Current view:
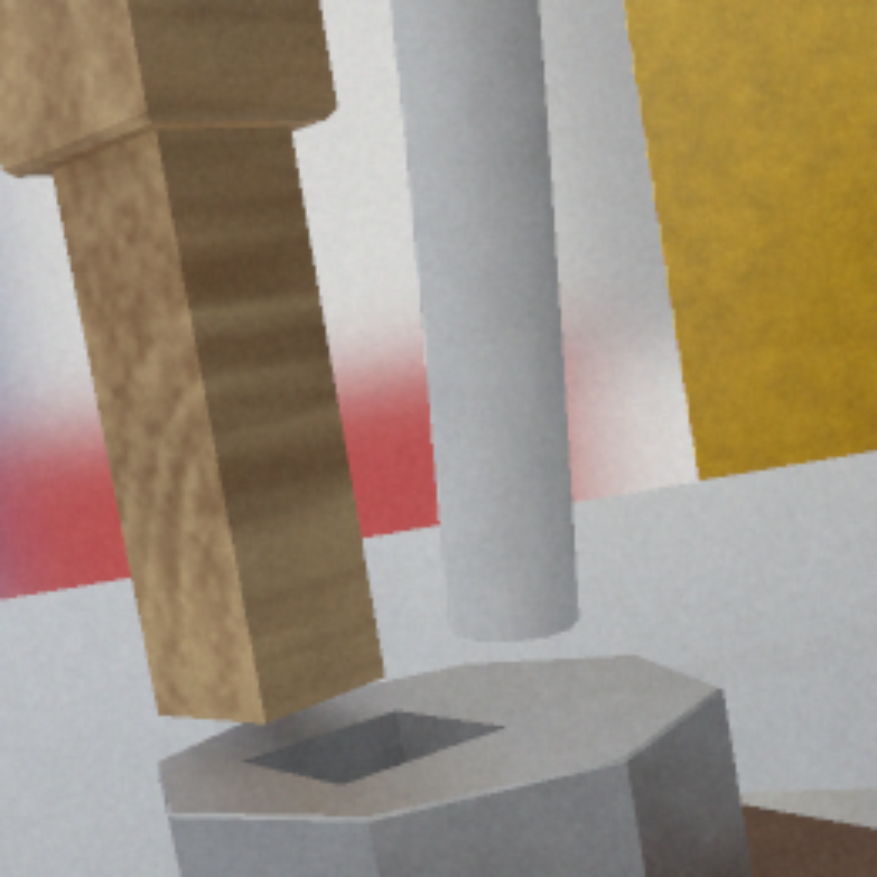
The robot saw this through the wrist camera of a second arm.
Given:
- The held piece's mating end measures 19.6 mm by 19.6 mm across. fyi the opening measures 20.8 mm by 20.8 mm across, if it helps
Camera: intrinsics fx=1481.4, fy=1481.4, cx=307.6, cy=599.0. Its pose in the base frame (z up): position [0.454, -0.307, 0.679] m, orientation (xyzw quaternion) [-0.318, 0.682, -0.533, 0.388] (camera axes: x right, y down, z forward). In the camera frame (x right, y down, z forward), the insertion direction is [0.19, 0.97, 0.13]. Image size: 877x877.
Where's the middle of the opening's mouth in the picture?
[371, 744]

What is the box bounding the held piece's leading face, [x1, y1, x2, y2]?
[158, 672, 385, 724]

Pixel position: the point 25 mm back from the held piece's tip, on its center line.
[233, 491]

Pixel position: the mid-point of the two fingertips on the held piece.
[152, 1]

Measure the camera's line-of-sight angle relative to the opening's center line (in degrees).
76

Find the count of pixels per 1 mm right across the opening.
9.4

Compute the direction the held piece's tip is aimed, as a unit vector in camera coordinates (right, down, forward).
[0.17, 0.97, 0.15]

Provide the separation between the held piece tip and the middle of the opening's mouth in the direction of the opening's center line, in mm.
3.1

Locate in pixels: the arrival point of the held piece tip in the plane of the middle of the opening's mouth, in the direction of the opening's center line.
[276, 721]

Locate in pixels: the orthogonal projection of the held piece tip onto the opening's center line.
[365, 716]

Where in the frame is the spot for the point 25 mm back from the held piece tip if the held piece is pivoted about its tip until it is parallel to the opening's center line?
[230, 491]

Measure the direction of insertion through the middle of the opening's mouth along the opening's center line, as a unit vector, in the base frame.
[0.00, 0.00, -1.00]

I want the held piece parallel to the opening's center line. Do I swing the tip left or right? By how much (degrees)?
1 degree right

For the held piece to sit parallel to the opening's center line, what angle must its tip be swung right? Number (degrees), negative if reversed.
1

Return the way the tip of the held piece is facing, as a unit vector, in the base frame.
[0.02, 0.00, -1.00]

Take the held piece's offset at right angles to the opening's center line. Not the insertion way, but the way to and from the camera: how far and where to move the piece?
21.0 mm closer to the camera

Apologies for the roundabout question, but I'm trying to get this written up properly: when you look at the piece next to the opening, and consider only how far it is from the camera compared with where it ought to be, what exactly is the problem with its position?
It's too far from the camera

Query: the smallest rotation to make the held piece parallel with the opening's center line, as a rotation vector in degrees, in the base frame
[0, 1, 0]

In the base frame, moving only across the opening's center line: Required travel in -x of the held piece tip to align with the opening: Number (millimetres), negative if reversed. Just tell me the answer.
23.2

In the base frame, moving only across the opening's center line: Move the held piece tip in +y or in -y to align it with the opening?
+y

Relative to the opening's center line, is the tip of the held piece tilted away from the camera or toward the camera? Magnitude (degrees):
1 degree away

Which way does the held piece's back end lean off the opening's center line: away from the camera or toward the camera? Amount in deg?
1 degree toward

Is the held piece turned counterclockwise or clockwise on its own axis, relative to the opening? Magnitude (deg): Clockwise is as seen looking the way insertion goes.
13 degrees counterclockwise

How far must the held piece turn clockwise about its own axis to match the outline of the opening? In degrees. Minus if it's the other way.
13
